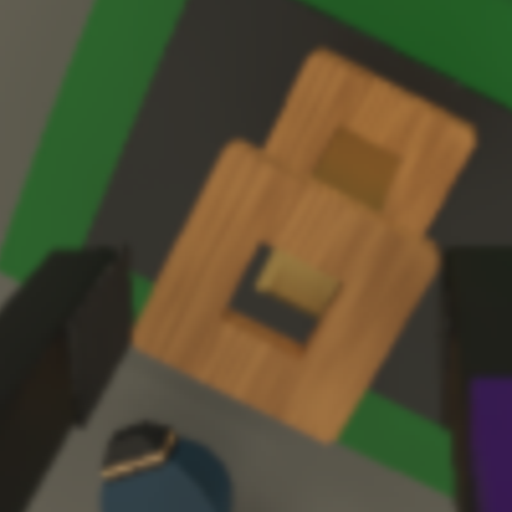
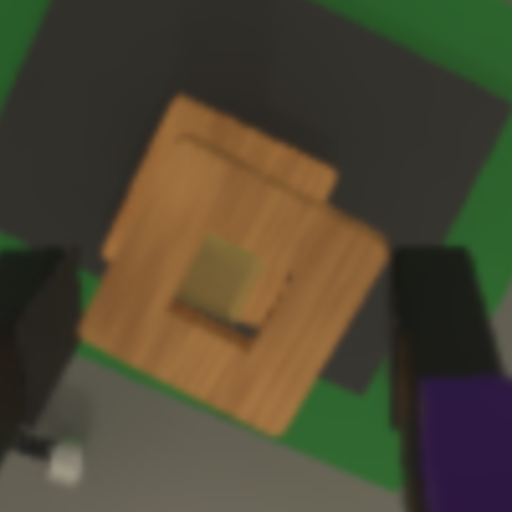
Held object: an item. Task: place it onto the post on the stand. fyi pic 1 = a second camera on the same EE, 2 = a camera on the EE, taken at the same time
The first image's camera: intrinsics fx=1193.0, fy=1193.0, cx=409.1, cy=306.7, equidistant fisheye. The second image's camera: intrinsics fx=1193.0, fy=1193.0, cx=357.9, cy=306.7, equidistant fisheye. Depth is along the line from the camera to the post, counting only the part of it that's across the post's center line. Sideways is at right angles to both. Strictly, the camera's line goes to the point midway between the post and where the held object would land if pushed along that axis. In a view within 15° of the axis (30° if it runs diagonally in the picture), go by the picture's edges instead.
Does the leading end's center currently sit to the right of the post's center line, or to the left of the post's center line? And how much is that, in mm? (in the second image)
2.4 mm right
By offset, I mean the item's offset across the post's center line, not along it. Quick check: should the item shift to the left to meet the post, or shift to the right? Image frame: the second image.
It should shift to the left.
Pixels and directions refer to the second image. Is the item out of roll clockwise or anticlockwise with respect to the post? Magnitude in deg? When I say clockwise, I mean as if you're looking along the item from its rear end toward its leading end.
2 degrees clockwise
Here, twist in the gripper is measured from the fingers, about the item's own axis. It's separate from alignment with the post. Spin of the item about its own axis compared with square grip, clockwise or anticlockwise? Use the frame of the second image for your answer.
Clockwise
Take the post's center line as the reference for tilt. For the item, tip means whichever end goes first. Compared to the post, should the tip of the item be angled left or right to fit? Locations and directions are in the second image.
Left.
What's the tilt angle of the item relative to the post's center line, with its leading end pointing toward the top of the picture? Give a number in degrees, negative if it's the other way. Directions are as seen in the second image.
5
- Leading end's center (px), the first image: (284, 289)
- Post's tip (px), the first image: (307, 279)
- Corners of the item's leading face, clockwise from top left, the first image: (233, 135), (442, 246), (333, 430), (134, 330)
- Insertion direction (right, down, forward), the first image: [0.10, -0.43, 0.89]
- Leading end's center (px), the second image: (232, 281)
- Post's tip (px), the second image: (215, 274)
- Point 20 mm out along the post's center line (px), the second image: (213, 312)
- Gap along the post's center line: 3.9 mm
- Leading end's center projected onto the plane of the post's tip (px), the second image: (232, 274)
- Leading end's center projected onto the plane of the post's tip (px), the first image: (290, 277)
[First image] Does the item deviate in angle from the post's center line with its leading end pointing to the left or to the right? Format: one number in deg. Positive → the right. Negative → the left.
-3
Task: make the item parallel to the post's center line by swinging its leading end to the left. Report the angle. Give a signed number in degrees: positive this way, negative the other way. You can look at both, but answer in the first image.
-3
